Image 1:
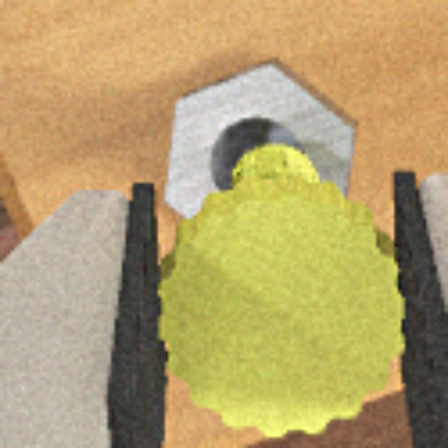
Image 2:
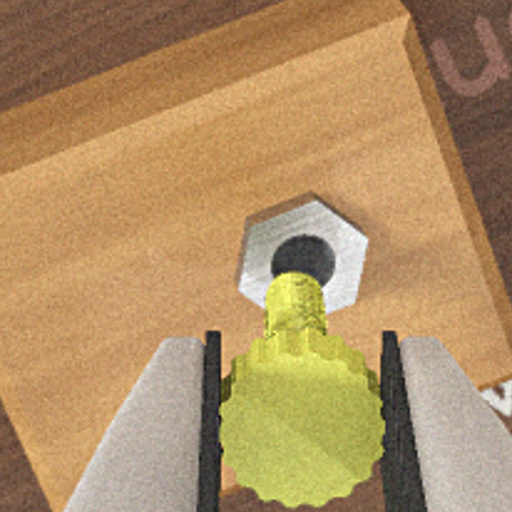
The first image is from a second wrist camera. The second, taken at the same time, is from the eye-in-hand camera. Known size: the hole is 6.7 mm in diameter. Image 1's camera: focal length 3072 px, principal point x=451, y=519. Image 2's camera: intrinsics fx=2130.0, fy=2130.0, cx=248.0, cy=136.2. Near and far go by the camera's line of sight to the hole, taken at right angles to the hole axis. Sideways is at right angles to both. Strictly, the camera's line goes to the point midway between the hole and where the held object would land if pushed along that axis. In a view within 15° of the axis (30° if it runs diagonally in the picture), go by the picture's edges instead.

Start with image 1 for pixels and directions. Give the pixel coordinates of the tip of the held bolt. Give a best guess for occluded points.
x=275, y=186

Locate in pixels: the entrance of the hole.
x=258, y=165

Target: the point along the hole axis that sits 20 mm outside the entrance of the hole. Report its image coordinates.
x=208, y=230

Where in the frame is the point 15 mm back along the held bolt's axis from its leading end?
x=278, y=247

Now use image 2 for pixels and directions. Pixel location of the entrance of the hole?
x=303, y=264

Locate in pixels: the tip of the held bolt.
x=294, y=299

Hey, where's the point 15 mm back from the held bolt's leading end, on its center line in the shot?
x=297, y=360

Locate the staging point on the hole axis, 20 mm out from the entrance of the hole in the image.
x=343, y=349

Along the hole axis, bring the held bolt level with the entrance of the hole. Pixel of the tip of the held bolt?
x=280, y=267

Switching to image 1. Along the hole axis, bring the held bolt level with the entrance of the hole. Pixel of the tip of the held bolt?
x=292, y=162

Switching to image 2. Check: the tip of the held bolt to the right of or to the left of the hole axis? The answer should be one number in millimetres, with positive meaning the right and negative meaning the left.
-2.2

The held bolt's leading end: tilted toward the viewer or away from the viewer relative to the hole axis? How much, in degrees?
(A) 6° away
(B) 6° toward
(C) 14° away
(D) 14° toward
A

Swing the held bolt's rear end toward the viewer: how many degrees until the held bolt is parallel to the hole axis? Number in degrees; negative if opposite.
-6

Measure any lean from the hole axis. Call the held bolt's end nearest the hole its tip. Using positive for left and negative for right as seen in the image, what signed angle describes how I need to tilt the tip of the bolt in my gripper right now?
7°

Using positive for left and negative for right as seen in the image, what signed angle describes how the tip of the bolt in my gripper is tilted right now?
-7°

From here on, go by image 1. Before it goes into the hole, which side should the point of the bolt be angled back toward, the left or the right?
It should be angled back toward the right.

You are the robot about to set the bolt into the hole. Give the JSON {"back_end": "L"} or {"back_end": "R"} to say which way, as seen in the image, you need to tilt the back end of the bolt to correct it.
{"back_end": "L"}

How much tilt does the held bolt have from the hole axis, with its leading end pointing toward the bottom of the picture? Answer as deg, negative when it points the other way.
-2
